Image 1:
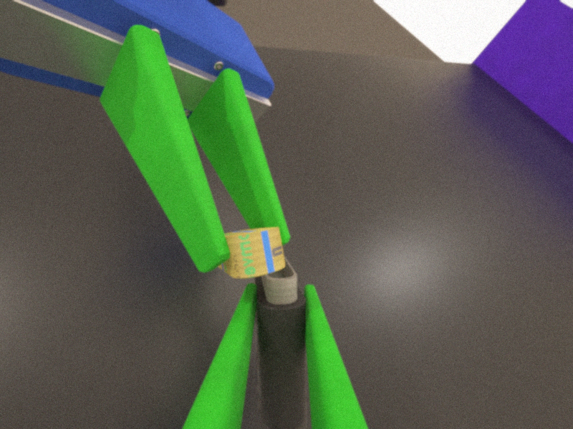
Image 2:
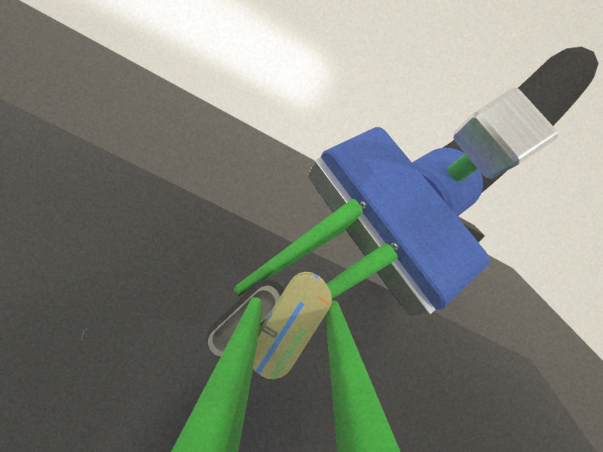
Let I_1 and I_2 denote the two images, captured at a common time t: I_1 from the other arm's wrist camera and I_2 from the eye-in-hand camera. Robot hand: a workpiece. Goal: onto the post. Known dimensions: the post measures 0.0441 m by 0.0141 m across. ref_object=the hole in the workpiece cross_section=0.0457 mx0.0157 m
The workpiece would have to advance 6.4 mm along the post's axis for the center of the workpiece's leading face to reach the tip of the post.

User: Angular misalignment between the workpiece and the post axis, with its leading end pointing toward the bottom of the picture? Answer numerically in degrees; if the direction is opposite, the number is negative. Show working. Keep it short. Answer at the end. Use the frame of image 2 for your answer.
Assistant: Leading end at [290, 317]
10 mm back along its center line: [290, 324]
If it were straight, that would be at [290, 319]
The difference has a component of 4.2 px toward the bottom of the picture
At about 2.22 px/mm, that's 4.2 / 2.22 = 1.9 mm
Its back end leans asin(1.9 / 10) = 11° that way, so its leading end points toward the top of the picture
So: -11
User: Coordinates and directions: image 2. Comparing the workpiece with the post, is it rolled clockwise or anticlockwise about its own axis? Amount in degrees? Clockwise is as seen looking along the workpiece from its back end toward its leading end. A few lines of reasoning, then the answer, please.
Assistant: Across its leading end, its midline runs from [273, 306] to [307, 328]
Matched to the post, that would run from [277, 302] to [304, 331]
So it's rolled about 14° anticlockwise
So: 14° anticlockwise
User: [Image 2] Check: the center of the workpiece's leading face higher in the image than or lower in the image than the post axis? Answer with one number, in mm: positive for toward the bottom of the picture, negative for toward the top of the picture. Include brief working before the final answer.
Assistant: Leading end at [290, 317], post at [244, 320]
Gap along the axis ≈ 6.4 mm
Pushed straight on, it lands at [290, 315]
Its miss has a component of 4.2 px toward the top of the picture
Scale that way ≈ 1.98 px/mm
Offset = 4.2 / 1.98 = 2.1 mm
So: -2.1
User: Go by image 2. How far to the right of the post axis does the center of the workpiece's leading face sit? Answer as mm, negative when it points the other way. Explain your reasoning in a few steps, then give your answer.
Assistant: Leading end at [290, 317], post at [244, 320]
Gap along the axis ≈ 6.4 mm
Pushed straight on, it lands at [290, 315]
Its miss has a component of 46.2 px to the right
Scale that way ≈ 1.9 px/mm
Offset = 46.2 / 1.9 = 24.3 mm
So: 24.3
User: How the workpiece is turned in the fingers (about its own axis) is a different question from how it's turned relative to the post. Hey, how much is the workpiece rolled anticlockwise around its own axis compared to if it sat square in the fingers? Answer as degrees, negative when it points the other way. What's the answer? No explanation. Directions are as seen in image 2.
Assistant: -31
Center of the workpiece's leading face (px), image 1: [247, 266]
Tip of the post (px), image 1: [276, 265]
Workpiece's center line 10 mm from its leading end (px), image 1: [243, 243]
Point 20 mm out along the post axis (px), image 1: [276, 227]
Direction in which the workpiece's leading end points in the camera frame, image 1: [0.17, 0.98, 0.00]
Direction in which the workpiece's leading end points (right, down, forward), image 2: [-0.05, 0.01, 1.00]
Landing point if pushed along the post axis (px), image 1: [248, 280]
